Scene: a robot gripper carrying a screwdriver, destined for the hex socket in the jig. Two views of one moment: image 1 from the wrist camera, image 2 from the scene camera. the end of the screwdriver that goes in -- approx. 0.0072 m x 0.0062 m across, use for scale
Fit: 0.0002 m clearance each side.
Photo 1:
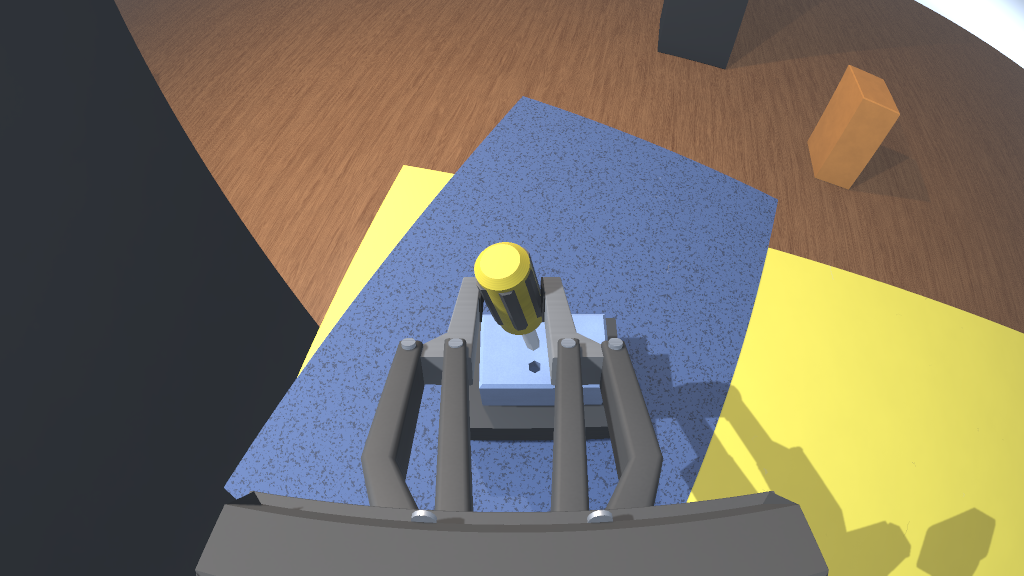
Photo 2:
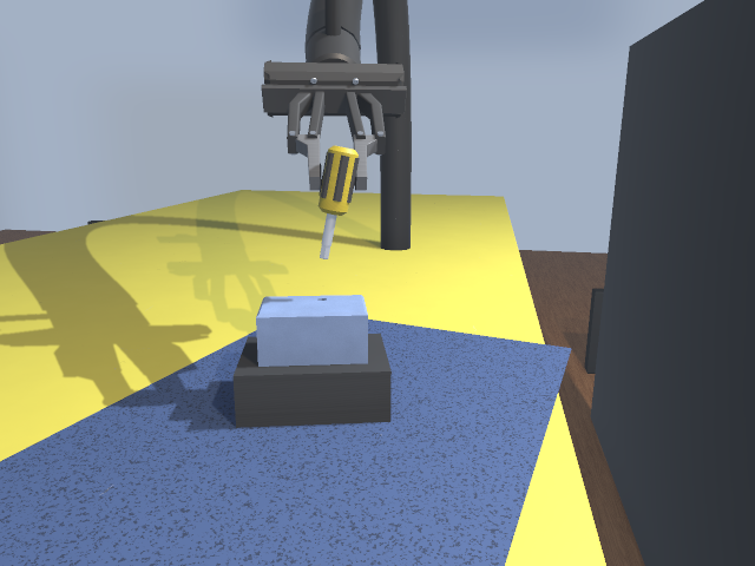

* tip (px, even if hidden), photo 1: (533, 344)
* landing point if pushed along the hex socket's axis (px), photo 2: (324, 299)
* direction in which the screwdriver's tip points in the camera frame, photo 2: [-0.20, 0.95, 0.22]
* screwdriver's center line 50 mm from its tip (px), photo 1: (514, 298)
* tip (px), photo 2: (323, 258)
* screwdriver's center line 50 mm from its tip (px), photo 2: (336, 188)

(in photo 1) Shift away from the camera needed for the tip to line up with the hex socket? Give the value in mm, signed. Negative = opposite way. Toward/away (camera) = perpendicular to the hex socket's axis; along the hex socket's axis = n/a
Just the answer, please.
0
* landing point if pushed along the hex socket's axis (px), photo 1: (531, 366)
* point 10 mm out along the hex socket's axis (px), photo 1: (535, 360)

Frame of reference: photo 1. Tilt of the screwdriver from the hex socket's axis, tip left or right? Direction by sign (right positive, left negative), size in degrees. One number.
11
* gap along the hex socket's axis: 31 mm

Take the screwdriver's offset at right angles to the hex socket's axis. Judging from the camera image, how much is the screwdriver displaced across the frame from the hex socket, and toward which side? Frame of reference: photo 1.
2 mm toward the left

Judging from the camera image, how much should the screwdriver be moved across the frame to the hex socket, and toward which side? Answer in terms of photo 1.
2 mm toward the right

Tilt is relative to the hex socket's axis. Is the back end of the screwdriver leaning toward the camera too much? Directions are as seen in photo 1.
Yes

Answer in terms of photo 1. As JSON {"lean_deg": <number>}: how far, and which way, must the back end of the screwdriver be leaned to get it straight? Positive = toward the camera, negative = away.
{"lean_deg": -2}
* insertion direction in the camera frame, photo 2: [-0.01, 0.97, 0.25]
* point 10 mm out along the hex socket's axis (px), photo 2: (321, 286)
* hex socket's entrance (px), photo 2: (321, 299)
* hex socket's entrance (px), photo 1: (534, 366)

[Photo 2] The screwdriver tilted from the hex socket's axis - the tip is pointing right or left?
left

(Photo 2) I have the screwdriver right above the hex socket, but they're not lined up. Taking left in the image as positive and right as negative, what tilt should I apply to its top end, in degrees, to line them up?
11°
